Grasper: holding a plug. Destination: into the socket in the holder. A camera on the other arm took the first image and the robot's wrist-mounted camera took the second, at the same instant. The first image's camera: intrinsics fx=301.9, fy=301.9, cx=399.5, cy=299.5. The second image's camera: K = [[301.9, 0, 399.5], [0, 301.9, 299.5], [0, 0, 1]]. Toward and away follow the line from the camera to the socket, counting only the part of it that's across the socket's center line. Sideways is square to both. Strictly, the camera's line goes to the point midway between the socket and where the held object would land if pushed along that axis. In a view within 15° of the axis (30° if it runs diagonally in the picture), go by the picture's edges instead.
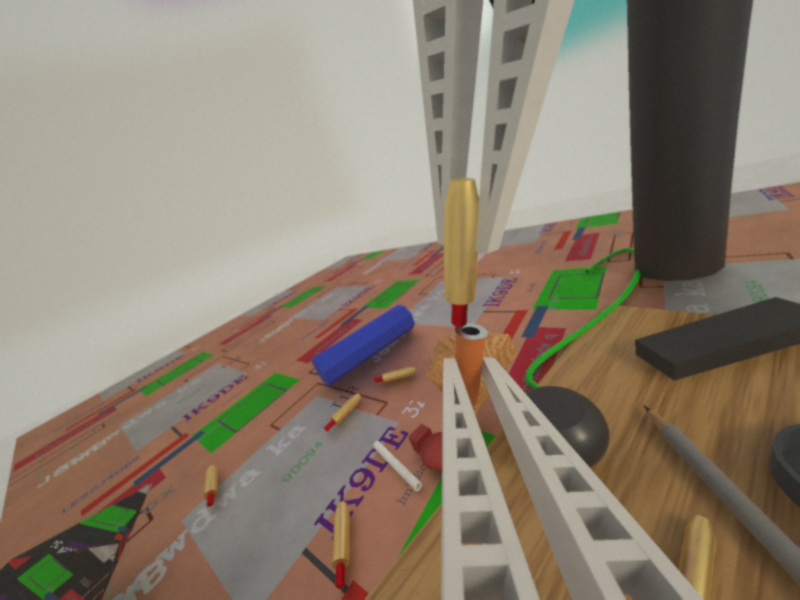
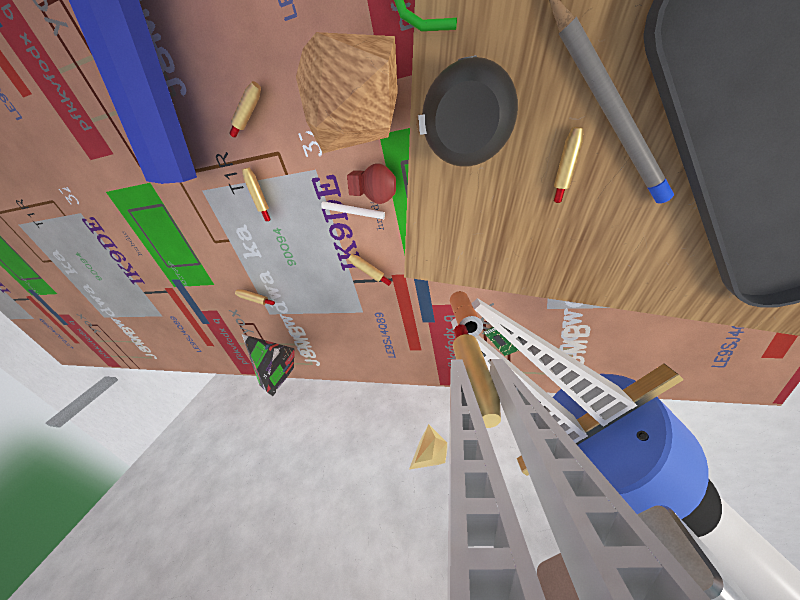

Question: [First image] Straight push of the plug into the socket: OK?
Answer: No. Swing the plug's rear end 2° to the right and 6° away from the viewer, pivoting on its leading end. Shift the plug 4 mm to the right and 2 mm toward the viewer. Then guide it straight in.
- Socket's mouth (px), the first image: (471, 331)
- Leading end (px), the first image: (459, 324)
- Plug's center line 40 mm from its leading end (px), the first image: (461, 207)
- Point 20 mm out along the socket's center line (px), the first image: (476, 275)
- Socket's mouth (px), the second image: (470, 327)
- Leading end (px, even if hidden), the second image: (459, 328)
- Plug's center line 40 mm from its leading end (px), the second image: (483, 401)
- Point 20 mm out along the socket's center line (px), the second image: (481, 353)
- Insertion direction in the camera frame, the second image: [0.00, -0.42, 0.91]
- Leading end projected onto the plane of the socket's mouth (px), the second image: (459, 327)
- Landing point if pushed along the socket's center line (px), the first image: (458, 326)
